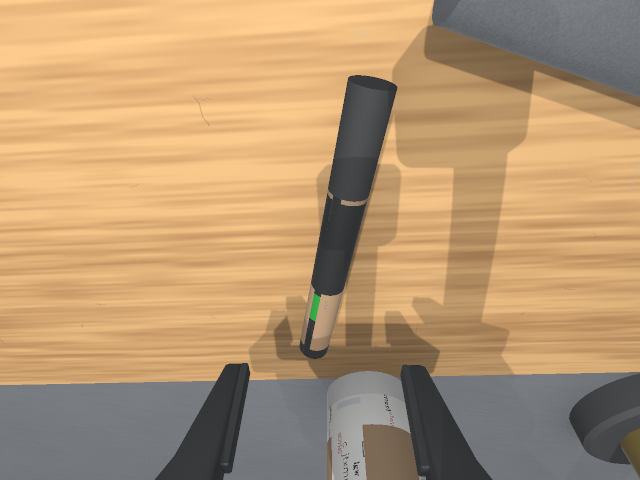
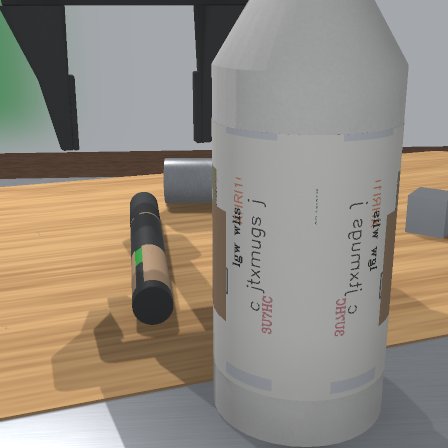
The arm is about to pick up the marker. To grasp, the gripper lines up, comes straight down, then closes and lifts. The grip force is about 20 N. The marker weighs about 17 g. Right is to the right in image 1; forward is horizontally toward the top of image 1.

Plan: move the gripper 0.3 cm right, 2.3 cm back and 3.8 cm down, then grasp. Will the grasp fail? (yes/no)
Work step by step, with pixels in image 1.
Open fingertips: (276, 323) and (387, 324)
Their height above the table: 2.1 cm
Way in: clear.
Between the pads: nothing. They close 0.5 cm short of it.
Answer: yes
